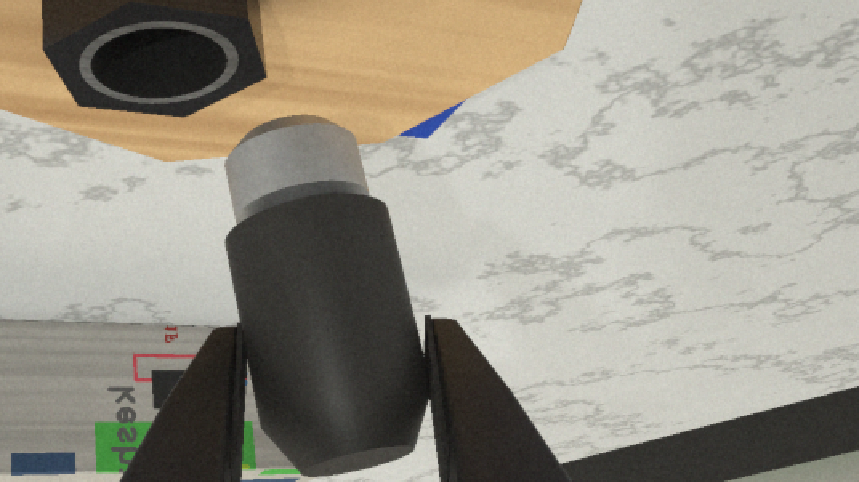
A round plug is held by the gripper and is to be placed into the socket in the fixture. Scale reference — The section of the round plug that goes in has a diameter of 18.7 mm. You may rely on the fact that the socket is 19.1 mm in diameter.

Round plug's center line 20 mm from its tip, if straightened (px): [302, 268]
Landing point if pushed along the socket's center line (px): [278, 63]
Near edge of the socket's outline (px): [153, 27]
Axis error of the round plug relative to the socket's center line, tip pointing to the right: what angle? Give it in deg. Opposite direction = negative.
-6
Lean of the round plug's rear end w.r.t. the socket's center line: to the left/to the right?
Right
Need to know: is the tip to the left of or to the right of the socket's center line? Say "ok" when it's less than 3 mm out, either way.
Right
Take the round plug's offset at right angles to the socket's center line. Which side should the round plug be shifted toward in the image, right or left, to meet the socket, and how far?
Left, 16.9 mm
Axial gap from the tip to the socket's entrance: 11.9 mm
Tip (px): [287, 136]
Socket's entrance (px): [159, 64]
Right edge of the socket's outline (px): [227, 59]
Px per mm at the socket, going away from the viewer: 3.7
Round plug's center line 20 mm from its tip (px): [316, 269]
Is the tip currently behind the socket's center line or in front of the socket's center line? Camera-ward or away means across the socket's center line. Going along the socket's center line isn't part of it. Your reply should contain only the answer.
Behind
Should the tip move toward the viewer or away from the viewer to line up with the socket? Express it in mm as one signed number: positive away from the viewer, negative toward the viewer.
-2.3
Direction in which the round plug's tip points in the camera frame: [-0.21, -0.92, 0.34]
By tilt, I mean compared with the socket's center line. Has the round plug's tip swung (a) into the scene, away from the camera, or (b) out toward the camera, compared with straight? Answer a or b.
b
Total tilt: 6°
